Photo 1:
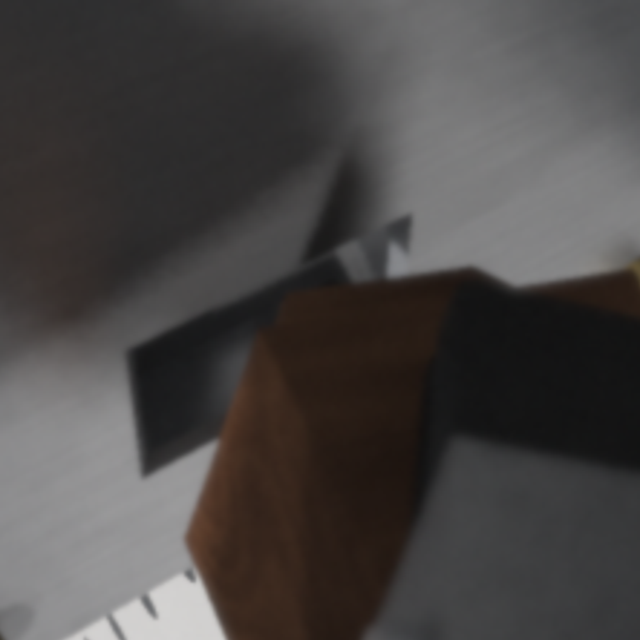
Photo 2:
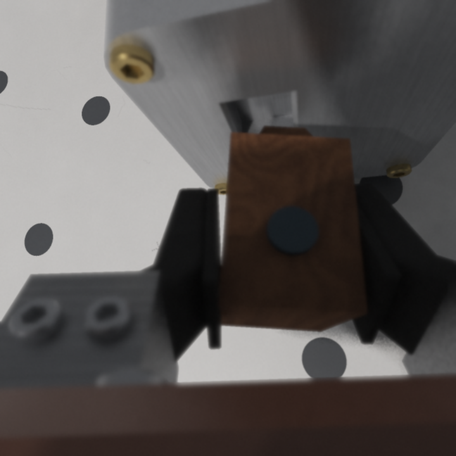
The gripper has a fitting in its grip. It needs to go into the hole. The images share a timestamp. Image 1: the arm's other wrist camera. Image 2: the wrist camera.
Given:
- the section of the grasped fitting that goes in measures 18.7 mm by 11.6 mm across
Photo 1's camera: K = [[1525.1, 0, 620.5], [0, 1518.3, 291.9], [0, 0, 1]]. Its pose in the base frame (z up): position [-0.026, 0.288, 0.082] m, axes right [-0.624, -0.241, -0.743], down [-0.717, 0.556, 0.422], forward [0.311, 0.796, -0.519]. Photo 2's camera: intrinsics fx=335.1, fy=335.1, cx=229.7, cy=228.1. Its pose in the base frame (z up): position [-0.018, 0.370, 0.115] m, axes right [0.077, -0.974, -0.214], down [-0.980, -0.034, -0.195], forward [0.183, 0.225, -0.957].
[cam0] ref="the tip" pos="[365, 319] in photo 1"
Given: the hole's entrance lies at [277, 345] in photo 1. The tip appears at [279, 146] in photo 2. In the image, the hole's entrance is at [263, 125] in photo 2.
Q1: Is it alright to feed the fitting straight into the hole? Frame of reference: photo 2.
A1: Not yet. Tilt the fitting's back end 4 deg right and 12 deg to the far side, pivoting on its tip. Turn it 13 deg counterclockwise, as seen from its back end. Shift the fitting 3.4 mm left and 4.8 mm to the near side. Then slide it straight in.
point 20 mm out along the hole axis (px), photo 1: [448, 549]
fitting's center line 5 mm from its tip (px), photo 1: [394, 375]
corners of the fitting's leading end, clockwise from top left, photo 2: [264, 125], [305, 127], [293, 164], [258, 162]
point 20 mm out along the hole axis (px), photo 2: [268, 211]
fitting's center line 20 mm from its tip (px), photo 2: [279, 225]
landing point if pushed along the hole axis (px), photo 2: [278, 133]
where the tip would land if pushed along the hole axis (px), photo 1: [338, 288]
